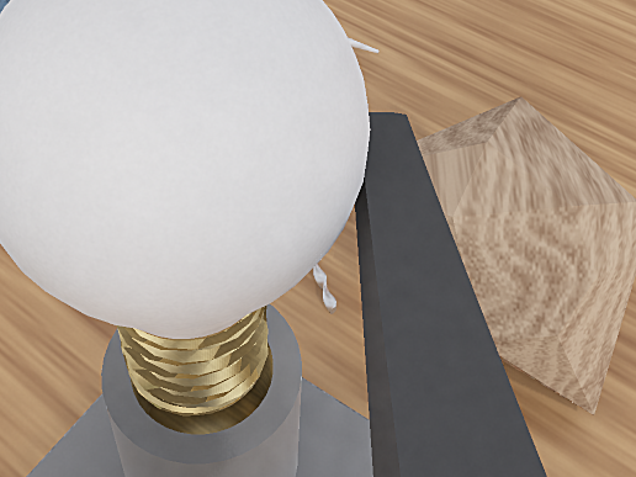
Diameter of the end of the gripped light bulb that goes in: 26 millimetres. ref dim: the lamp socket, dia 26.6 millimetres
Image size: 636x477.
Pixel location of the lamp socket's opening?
(202, 366)
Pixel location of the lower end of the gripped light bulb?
(196, 352)
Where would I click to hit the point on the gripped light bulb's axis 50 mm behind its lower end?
(175, 166)
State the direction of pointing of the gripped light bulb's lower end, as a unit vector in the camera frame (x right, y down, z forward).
[0.00, 0.70, 0.71]
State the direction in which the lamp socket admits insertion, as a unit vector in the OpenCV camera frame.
[0.00, 0.70, 0.71]
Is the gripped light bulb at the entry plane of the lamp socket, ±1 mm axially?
no
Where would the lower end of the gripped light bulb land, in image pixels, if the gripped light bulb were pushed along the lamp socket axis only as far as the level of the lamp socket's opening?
(198, 372)
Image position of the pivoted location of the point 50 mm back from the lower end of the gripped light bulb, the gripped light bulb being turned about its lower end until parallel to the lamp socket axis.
(175, 166)
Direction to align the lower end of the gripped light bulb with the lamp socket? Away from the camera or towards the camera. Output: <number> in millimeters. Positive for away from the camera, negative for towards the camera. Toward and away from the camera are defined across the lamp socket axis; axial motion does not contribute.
1.1
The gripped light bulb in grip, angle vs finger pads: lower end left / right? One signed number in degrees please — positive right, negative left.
0
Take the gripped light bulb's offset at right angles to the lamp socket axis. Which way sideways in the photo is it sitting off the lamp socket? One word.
left
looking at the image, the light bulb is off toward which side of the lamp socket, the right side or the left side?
the left side
